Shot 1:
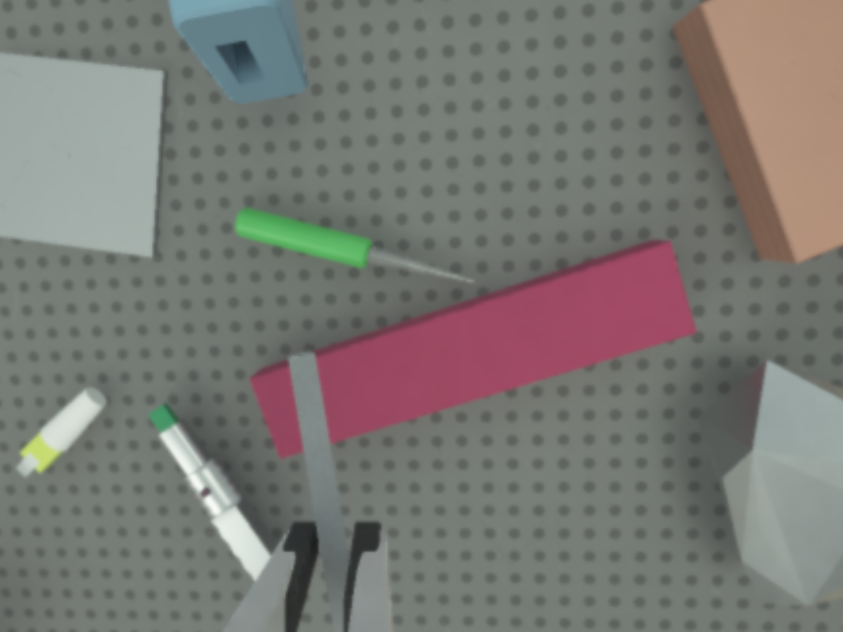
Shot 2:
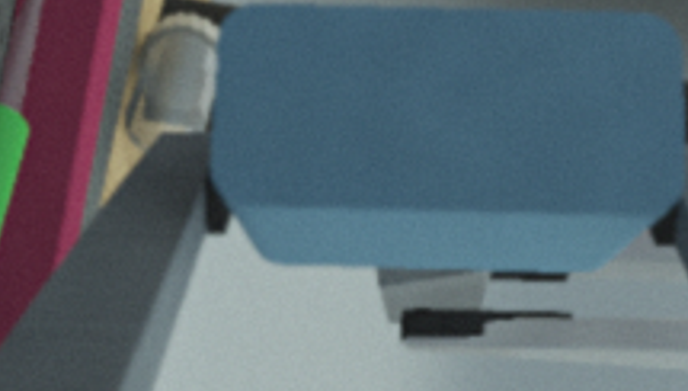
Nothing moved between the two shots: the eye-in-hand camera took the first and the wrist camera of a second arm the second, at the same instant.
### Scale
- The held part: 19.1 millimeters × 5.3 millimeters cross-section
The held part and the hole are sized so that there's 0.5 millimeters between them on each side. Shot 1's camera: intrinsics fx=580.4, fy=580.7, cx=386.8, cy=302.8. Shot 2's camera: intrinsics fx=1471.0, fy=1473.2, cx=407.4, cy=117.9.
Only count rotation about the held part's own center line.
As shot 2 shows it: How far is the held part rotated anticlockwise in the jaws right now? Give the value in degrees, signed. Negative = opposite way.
10
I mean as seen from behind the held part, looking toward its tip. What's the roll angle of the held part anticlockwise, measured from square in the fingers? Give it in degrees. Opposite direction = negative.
-10
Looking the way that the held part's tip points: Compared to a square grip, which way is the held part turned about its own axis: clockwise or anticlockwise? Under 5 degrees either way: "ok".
clockwise
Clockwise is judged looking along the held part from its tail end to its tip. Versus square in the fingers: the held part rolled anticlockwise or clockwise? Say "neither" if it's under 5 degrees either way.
clockwise
